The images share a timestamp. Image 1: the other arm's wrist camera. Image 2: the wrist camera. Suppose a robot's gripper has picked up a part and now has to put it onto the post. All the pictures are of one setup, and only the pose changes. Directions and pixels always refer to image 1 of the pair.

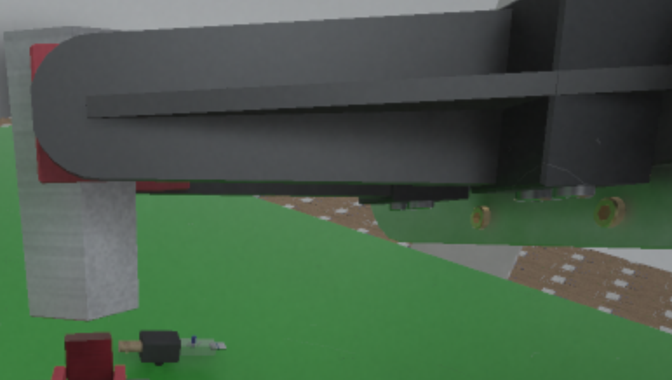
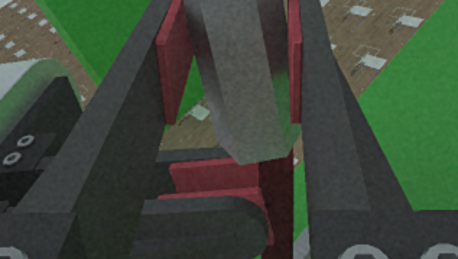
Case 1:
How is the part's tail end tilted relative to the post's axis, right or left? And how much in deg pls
left, 0.4°

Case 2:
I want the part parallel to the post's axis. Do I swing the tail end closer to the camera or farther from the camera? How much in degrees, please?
farther, 8.9°

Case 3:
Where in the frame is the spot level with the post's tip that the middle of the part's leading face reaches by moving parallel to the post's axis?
(84, 339)

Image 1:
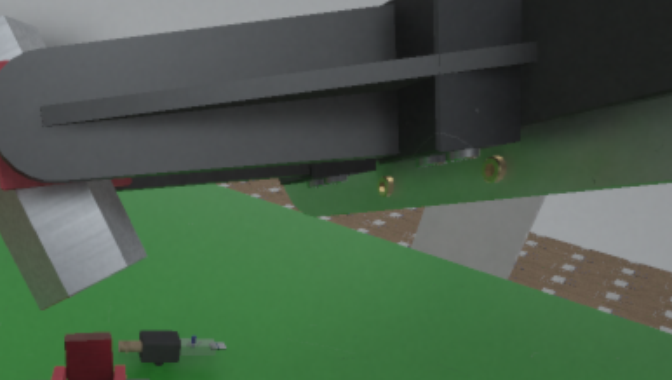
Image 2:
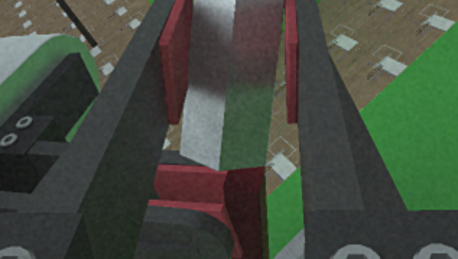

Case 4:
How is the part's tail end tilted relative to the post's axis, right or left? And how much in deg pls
left, 24.3°

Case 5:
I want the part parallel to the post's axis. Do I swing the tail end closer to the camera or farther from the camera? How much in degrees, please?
closer, 4.1°

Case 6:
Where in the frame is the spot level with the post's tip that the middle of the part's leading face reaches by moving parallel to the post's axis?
(97, 338)

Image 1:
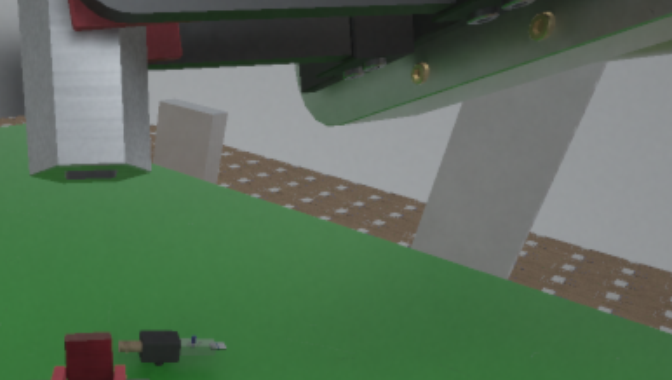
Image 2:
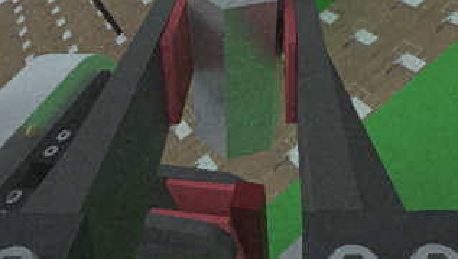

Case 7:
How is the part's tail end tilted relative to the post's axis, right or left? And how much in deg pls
left, 0.3°

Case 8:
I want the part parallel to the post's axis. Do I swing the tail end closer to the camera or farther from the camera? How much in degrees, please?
closer, 3.9°

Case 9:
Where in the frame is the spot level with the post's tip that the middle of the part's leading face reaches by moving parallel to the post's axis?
(98, 335)

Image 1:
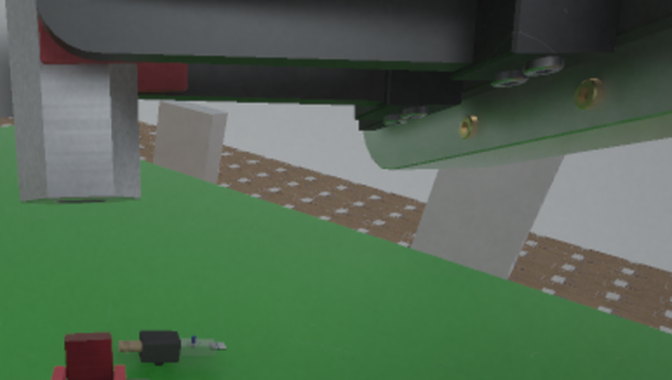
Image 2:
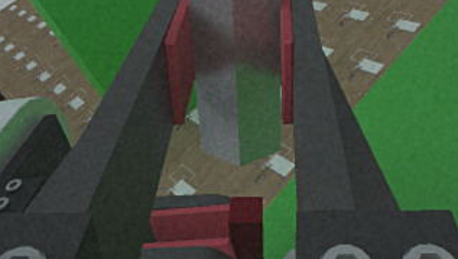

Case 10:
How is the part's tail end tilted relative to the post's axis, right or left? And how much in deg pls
0.0°

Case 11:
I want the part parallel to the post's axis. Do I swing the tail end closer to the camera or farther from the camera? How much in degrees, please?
0.0°

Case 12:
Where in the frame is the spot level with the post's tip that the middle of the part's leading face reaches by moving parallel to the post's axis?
(87, 336)

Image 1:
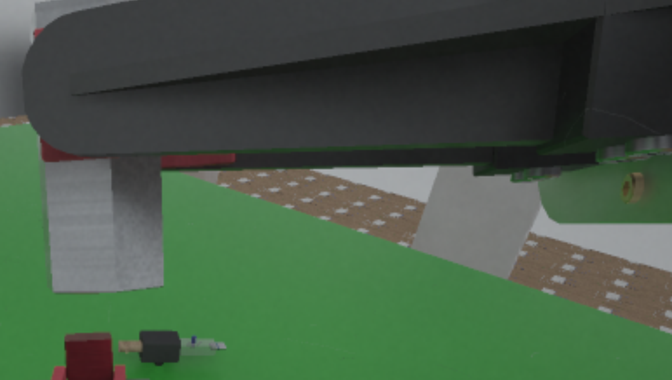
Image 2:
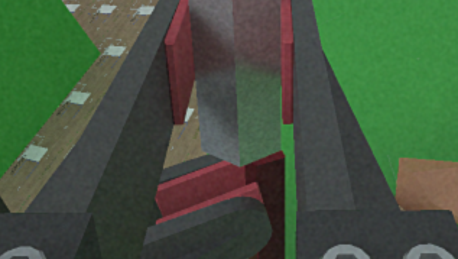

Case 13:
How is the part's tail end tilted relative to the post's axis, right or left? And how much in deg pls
0.0°

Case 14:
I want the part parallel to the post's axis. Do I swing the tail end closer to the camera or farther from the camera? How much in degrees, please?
0.0°

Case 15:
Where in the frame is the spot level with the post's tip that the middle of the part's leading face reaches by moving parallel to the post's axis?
(106, 341)
